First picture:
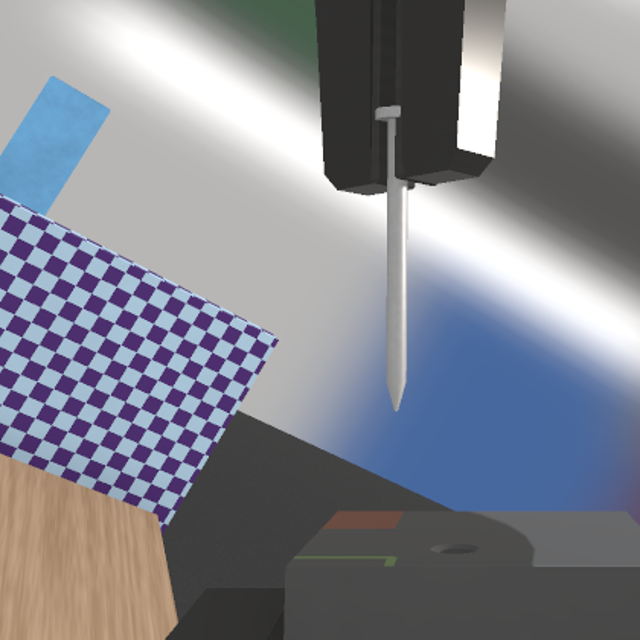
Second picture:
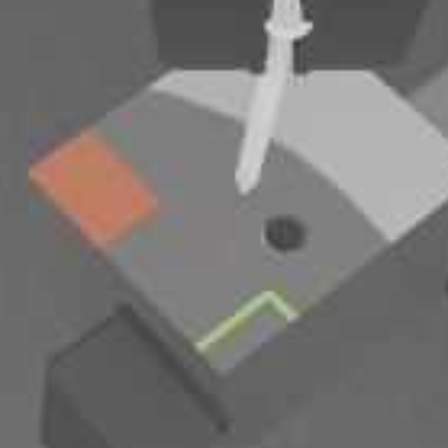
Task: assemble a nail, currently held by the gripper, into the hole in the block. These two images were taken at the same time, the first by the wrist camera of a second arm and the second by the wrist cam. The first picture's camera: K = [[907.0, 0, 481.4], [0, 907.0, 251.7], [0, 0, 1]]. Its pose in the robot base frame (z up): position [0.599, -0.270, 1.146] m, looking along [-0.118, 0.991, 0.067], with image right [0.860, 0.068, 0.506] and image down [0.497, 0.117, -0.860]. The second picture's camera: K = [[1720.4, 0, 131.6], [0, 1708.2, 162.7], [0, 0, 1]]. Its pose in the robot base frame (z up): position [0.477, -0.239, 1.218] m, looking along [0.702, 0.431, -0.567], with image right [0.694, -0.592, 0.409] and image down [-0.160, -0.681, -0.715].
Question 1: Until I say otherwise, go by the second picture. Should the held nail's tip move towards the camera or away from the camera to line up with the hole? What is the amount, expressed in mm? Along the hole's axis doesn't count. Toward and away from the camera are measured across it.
Away, 4.1 mm
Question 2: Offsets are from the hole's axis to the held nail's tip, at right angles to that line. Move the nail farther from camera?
Yes
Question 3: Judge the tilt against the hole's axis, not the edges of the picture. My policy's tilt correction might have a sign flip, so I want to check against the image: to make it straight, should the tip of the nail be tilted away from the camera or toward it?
The tip should be tilted toward the camera.
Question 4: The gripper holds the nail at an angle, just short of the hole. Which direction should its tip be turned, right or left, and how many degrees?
Right, 4 degrees
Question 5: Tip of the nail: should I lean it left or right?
Right.
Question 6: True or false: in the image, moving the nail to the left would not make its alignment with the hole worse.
False
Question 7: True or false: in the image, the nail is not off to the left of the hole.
False
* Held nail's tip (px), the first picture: (396, 411)
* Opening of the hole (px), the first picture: (455, 548)
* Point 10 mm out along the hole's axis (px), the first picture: (455, 441)
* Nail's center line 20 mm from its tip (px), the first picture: (397, 206)
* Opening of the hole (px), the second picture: (284, 232)
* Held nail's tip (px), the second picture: (243, 193)
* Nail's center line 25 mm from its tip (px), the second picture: (280, 39)
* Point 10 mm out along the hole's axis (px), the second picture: (292, 177)
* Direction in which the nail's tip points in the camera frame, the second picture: [-0.06, 0.48, 0.88]
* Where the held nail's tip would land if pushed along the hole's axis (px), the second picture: (235, 263)
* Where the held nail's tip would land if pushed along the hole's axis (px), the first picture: (394, 547)
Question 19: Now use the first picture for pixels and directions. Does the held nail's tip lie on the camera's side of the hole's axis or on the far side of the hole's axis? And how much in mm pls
Far side, 0.8 mm
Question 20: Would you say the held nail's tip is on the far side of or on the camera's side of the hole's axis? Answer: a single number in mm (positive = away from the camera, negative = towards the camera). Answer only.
+0.8
